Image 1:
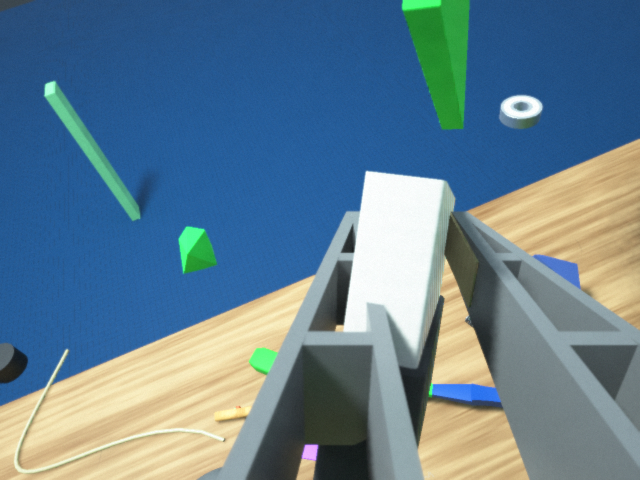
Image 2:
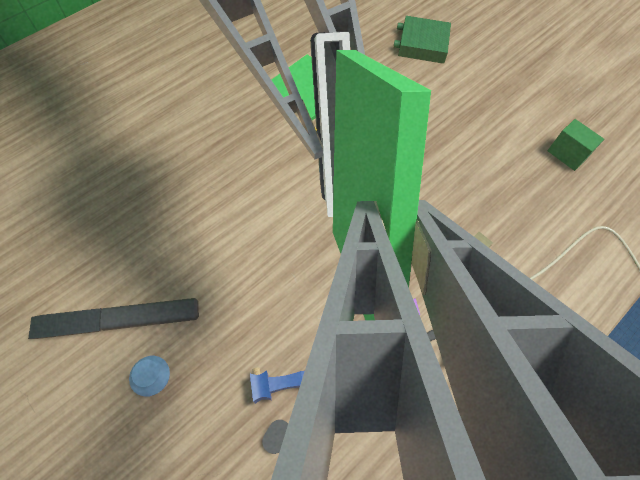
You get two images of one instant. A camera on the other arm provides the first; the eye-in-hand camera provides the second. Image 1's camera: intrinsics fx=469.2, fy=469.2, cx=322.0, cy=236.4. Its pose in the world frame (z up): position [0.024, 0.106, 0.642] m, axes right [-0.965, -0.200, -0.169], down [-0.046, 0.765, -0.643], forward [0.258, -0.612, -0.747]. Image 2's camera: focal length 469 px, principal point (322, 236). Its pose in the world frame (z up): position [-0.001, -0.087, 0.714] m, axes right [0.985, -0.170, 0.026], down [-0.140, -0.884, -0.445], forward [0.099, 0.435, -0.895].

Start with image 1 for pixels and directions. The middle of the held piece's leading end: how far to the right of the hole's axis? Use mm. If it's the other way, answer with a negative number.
+0.3

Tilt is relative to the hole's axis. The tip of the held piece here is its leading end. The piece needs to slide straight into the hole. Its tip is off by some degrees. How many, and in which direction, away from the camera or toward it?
7.4 degrees, toward the camera.

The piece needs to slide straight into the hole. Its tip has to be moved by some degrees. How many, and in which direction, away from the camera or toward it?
7.4 degrees, away from the camera.

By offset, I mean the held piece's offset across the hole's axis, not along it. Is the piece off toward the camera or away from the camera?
away from the camera

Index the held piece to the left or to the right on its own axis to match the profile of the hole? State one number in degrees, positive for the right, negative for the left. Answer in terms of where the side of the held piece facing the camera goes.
+3.6

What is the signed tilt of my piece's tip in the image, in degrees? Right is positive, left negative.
5.5°

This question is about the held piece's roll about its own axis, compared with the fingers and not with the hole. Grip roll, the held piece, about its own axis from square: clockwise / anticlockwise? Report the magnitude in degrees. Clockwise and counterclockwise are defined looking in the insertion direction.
0.8° clockwise
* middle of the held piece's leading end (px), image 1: (441, 86)
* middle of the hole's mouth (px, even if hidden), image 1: (424, 189)
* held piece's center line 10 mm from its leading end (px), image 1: (443, 43)
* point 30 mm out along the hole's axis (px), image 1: (445, 51)
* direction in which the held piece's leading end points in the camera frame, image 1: [-0.07, 1.00, -0.06]
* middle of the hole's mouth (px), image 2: (337, 130)
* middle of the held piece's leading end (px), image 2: (342, 149)
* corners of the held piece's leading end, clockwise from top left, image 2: (336, 49), (354, 49), (347, 231), (332, 232)
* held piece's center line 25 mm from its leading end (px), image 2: (358, 173)
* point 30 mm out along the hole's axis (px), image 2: (343, 144)
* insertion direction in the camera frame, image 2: [-0.04, -0.36, 0.93]
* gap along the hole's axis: 23.3 mm
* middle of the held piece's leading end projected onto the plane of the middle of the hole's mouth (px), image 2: (338, 138)
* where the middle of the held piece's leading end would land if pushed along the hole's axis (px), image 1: (425, 190)
